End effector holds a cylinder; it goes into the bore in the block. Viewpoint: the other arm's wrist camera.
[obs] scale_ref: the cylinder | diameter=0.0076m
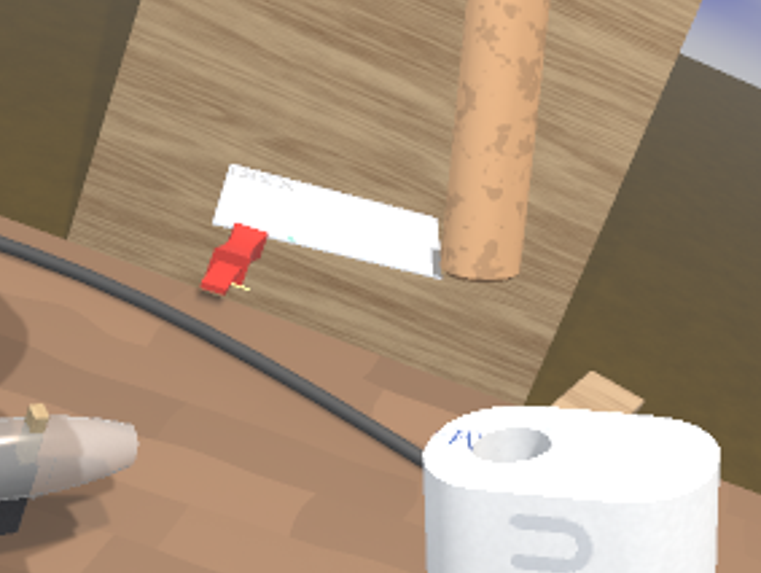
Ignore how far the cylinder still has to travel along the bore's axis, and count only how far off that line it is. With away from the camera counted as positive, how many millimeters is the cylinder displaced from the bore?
-2.1 mm
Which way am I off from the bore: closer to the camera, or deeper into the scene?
Closer to the camera.
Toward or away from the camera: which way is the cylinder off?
Toward the camera
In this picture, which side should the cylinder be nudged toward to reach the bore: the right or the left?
It should be nudged toward the right.
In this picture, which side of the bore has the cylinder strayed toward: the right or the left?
It has strayed toward the left.
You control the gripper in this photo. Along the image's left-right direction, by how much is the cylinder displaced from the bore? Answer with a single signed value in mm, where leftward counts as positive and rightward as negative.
+2.8 mm
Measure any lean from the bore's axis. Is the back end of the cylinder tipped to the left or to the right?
right
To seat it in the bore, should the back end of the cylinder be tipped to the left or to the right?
left
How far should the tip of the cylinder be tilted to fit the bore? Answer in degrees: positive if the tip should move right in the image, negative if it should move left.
+7°
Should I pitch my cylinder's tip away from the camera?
Yes.
